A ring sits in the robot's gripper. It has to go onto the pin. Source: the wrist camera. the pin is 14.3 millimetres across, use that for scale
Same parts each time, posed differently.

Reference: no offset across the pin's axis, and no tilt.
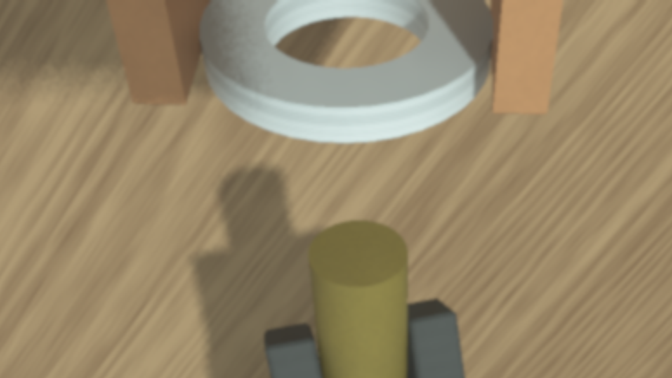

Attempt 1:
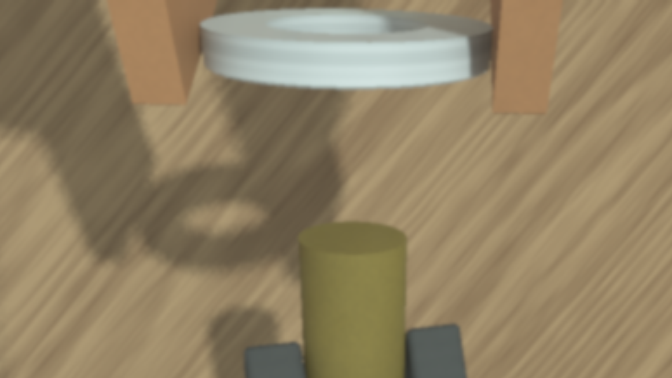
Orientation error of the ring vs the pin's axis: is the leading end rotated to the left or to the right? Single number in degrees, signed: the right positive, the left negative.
0

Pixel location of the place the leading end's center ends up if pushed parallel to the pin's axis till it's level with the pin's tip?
(350, 241)

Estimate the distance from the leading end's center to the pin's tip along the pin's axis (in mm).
21 mm

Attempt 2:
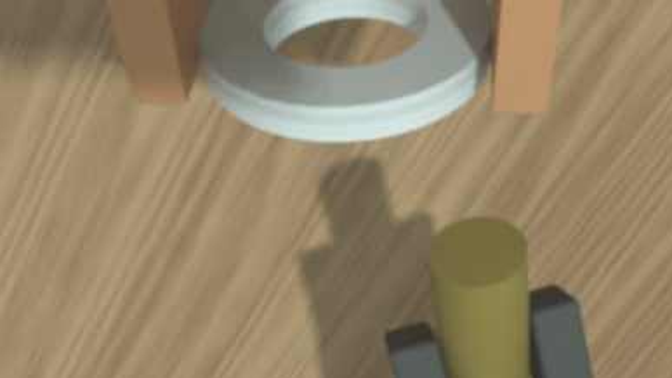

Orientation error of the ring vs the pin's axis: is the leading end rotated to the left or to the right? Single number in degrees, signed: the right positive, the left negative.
-5

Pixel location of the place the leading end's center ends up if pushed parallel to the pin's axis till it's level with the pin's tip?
(384, 249)

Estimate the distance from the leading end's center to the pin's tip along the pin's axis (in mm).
30 mm

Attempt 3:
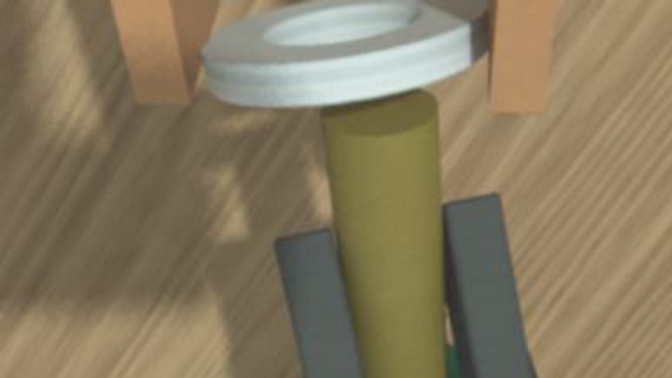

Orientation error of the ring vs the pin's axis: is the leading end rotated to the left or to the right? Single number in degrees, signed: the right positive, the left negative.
3

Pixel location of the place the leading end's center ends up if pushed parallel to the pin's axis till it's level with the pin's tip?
(353, 103)

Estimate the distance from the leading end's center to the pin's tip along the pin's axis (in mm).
5 mm

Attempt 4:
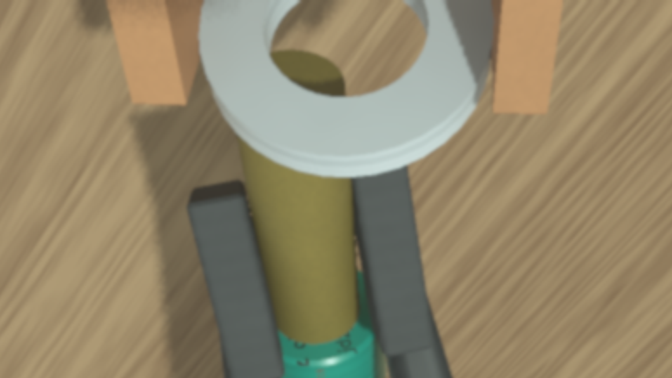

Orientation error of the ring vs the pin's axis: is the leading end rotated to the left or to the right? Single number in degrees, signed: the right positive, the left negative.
3

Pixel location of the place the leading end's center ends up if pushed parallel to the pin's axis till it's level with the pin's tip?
(351, 86)

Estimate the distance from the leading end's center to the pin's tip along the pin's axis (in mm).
5 mm

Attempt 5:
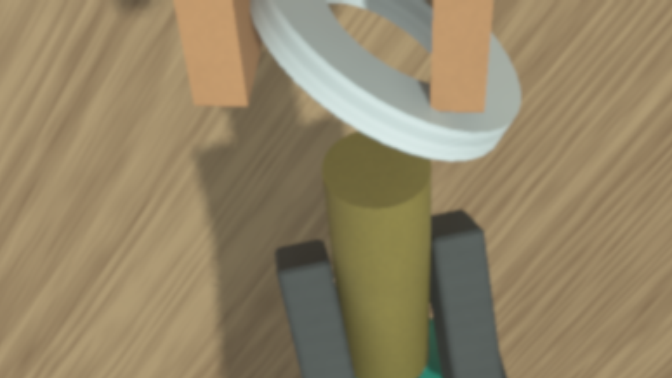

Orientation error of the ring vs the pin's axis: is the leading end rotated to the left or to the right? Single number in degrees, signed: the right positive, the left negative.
-30

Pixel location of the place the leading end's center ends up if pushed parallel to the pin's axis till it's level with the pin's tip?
(385, 152)

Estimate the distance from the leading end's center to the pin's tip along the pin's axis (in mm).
14 mm

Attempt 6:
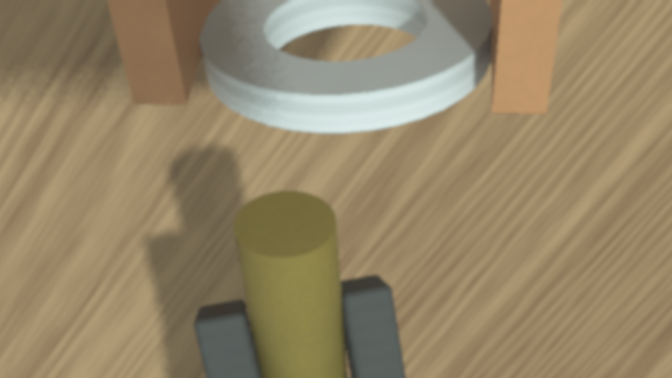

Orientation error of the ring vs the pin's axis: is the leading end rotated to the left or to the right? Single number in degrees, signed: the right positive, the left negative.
2

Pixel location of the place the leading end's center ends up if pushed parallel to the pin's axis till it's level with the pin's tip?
(357, 224)

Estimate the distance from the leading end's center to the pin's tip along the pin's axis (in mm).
24 mm
